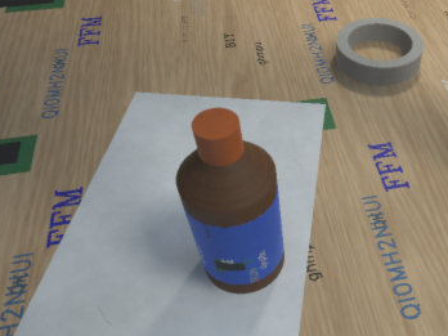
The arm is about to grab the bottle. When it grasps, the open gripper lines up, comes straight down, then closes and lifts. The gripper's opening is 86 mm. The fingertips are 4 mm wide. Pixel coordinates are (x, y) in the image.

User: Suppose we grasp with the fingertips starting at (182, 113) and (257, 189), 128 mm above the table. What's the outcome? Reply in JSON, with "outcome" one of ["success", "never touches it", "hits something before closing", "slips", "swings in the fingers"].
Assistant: {"outcome": "success"}
